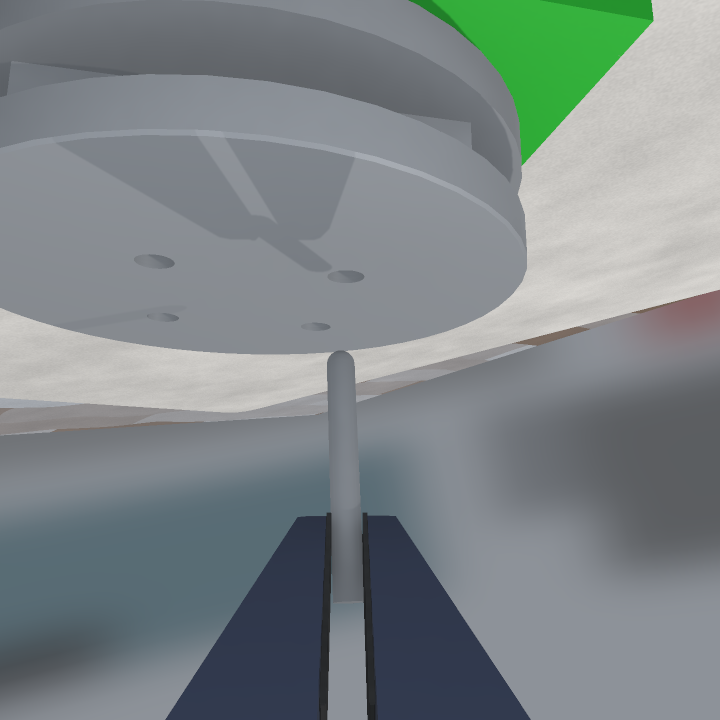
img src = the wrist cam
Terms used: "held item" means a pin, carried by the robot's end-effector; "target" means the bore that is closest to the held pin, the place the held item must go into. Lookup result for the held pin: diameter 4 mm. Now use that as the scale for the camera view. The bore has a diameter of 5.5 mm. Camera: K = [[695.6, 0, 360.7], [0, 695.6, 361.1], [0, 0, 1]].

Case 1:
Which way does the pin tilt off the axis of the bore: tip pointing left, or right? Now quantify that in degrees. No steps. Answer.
2 deg left
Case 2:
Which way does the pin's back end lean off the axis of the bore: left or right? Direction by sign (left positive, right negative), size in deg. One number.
-2
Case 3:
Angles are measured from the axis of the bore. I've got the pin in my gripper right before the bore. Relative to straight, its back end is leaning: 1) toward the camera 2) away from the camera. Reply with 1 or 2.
1
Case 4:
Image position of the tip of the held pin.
(340, 351)
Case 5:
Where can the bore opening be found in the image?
(345, 276)
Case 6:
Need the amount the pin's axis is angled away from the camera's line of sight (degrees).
66
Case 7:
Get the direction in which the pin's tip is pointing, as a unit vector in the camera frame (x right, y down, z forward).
[-0.04, -0.92, 0.39]
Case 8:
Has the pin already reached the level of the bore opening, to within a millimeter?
no
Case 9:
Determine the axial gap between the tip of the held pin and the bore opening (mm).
11.5
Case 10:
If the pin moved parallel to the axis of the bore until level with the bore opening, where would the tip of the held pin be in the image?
(340, 277)
